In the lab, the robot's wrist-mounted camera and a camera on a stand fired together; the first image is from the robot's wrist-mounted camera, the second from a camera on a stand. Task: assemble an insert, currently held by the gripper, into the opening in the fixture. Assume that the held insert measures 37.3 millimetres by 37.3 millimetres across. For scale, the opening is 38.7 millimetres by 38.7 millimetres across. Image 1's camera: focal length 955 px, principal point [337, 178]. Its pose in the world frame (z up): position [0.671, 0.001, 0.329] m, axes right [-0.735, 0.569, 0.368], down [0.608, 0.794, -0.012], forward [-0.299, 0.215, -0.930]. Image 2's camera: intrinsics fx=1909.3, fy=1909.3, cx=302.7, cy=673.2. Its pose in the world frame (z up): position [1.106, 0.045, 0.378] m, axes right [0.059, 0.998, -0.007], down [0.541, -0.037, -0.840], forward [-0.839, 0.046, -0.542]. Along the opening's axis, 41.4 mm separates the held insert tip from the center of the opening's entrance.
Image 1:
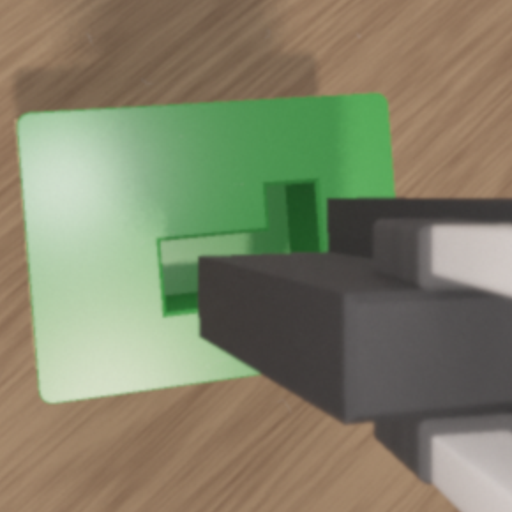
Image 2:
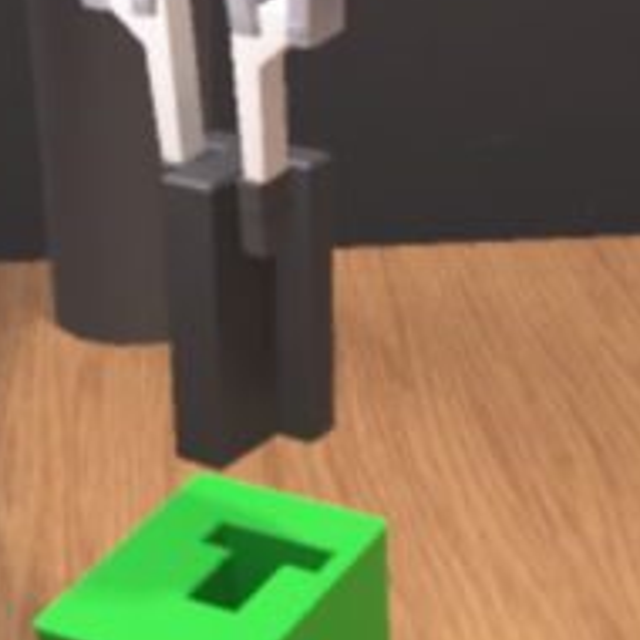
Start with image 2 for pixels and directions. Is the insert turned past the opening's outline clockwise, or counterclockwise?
clockwise
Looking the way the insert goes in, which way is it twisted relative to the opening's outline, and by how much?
Clockwise, 4.5°
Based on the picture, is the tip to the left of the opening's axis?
no
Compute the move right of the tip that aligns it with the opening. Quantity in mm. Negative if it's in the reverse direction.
-1
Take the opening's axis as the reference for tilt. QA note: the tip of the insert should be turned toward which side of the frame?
Right
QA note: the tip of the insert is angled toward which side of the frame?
Left
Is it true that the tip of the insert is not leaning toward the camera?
No
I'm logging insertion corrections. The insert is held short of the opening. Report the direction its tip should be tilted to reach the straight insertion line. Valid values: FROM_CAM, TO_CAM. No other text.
FROM_CAM
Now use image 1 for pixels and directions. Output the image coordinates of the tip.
[288, 291]
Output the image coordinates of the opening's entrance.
[244, 268]
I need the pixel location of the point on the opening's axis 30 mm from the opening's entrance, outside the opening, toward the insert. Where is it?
[271, 281]
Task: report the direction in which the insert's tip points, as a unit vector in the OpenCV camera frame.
[-0.36, 0.02, 0.93]
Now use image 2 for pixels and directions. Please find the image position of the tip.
[239, 441]
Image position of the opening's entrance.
[245, 568]
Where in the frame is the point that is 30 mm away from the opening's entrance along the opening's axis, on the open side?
[237, 478]
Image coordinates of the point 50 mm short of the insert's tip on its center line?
[233, 266]
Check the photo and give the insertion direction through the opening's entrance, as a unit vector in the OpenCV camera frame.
[0.05, 0.79, 0.61]
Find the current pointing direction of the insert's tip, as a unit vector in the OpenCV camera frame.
[0.01, 0.84, 0.54]
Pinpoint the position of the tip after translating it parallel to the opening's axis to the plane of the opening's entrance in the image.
[250, 567]
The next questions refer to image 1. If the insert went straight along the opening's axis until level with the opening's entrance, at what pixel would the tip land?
[249, 272]
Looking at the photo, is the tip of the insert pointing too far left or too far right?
It's pointing too far left.
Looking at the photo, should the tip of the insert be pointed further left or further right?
It should be pointed further right.
